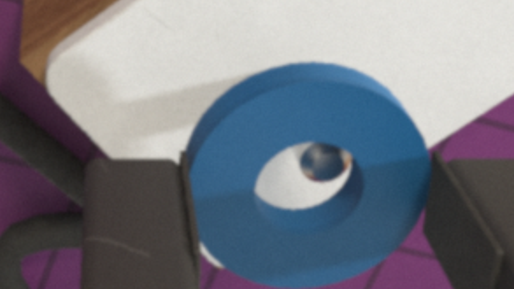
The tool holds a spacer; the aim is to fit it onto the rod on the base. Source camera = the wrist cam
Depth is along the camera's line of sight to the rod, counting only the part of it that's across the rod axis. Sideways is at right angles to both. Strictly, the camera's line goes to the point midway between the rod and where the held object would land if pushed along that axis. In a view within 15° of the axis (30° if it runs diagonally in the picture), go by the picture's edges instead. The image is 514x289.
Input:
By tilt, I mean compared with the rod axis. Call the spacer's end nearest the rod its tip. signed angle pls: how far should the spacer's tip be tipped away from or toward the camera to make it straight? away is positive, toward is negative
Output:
-2°

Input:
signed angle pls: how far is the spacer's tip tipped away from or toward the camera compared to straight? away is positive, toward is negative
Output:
+2°

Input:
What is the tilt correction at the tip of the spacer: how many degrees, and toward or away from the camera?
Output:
2° toward the camera

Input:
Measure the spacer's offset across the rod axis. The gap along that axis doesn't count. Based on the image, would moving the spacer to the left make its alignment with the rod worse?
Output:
Yes

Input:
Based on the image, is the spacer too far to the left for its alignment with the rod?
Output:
Yes

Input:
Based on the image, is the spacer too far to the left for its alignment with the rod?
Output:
Yes

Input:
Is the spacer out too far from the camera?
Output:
No

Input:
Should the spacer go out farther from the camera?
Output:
Yes

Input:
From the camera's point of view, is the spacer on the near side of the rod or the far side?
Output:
The near side.
